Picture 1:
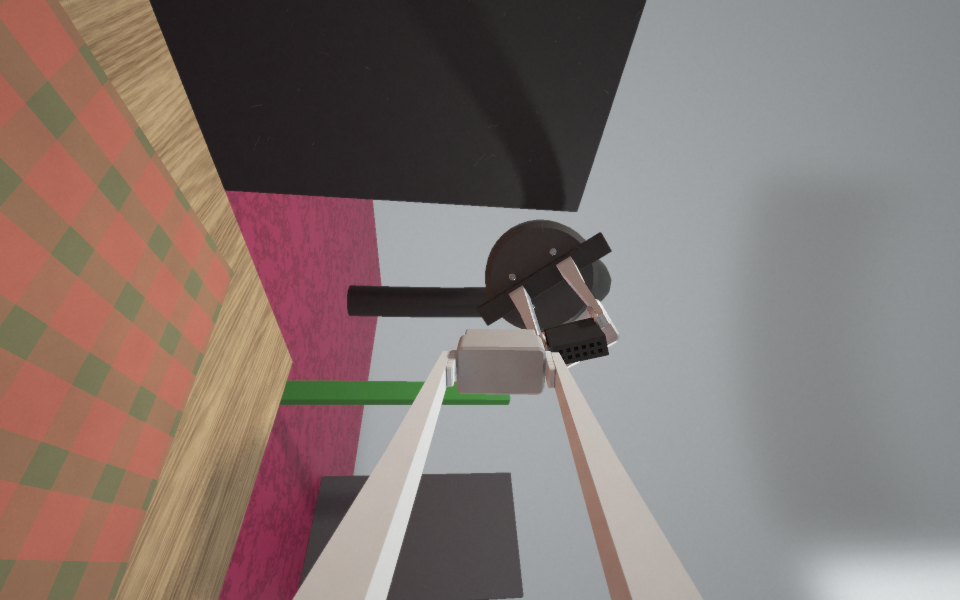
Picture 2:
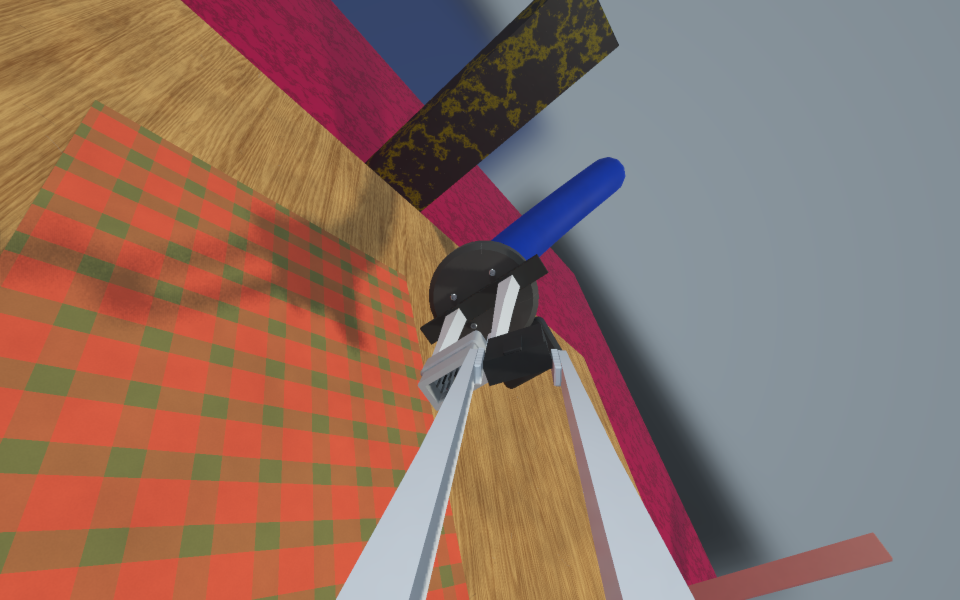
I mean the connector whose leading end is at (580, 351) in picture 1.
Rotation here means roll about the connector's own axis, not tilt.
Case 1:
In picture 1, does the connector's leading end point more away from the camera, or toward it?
Toward
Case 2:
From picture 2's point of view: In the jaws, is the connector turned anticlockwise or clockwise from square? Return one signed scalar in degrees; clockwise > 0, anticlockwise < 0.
-19
